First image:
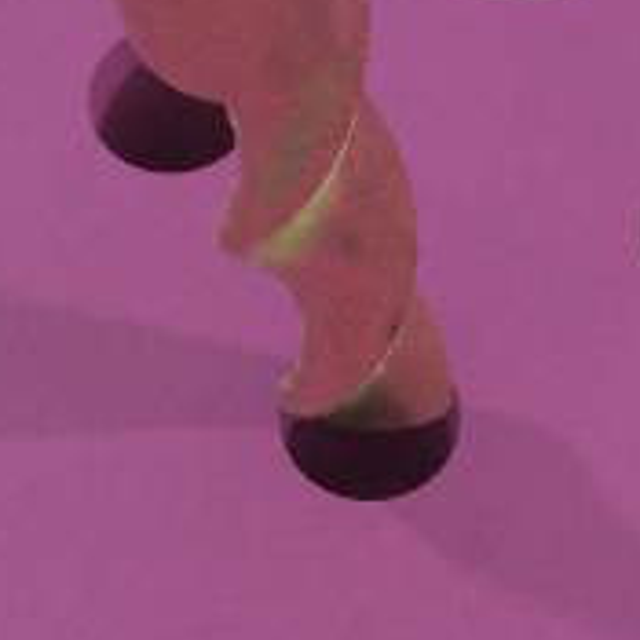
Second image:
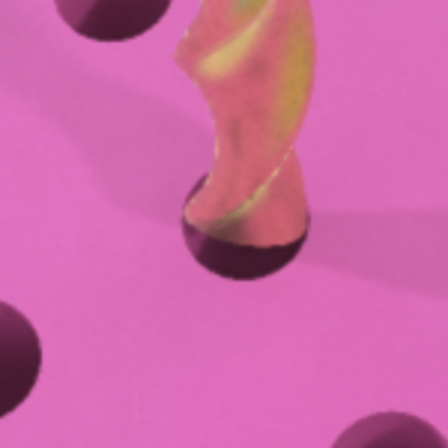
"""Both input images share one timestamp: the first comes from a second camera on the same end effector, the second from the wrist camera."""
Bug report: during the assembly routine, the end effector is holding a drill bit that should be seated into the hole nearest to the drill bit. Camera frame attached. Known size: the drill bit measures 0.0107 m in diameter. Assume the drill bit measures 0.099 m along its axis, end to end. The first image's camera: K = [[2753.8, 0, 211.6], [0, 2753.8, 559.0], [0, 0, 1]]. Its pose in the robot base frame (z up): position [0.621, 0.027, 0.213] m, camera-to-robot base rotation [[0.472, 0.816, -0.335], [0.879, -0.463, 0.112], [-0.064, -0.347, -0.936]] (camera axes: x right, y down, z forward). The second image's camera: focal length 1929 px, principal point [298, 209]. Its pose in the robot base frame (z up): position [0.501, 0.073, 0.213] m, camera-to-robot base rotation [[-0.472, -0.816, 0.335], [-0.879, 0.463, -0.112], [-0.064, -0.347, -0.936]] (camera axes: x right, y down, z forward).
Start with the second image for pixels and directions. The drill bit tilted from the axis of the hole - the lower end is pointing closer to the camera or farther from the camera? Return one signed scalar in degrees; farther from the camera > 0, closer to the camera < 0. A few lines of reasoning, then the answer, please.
Lower end at [245, 219]
30 mm back along its center line: [244, 44]
If it were straight, that would be at [208, 79]
The difference has a component of 25.7 px farther from the camera
At about 12.4 px/mm, that's 25.7 / 12.4 = 2.1 mm
Its top leans asin(2.1 / 30) = 4° that way, so its lower end points closer to the camera
Answer: -4
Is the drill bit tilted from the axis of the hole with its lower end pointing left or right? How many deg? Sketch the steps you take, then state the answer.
Lower end at [245, 219]
30 mm back along its center line: [244, 44]
If it were straight, that would be at [208, 79]
The difference has a component of 43.9 px right
At about 13.67 px/mm, that's 43.9 / 13.67 = 3.2 mm
Its top leans asin(3.2 / 30) = 6° that way, so its lower end points left
Answer: 6 degrees left
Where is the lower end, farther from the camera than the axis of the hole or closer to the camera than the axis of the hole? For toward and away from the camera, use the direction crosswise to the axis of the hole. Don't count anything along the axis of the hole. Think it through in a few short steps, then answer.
The second image: lower end at [245, 219], hole at [245, 219]
The first image: lower end at [366, 392], hole at [369, 416]
Let g be the gap along the axis, d the offset away from the second image's camera, and s the offset to the right in the second image
s ≈ 0.0 mm
In the second image it looks 0.0 mm out along the axis: 0.35 g + 0.94 d = 0.0
In the first image it looks 1.5 mm out along the axis: 0.4 g - 0.89 d - 0.22 s = 1.5
Solving: g = 2.1 mm, d = -0.8 mm
Answer: Closer
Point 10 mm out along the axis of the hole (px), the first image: [368, 350]
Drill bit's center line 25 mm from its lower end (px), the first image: [322, 247]
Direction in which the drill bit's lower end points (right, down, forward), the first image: [0.15, 0.25, 0.96]
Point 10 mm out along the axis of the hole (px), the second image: [234, 178]
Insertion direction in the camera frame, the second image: [0.06, 0.35, 0.94]
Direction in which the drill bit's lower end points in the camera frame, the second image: [-0.02, 0.43, 0.90]
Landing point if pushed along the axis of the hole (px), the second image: [247, 227]
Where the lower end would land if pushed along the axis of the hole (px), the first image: [367, 405]
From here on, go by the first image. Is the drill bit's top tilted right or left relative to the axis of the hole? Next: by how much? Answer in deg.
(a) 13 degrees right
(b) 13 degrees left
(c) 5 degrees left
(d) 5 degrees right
c
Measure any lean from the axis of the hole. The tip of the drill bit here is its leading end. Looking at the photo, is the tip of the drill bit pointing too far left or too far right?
It's pointing too far right.
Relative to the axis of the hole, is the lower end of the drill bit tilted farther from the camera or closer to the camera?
Farther
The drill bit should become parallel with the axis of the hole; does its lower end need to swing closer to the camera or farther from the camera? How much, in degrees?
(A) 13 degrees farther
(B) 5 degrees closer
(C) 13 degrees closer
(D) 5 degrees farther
B
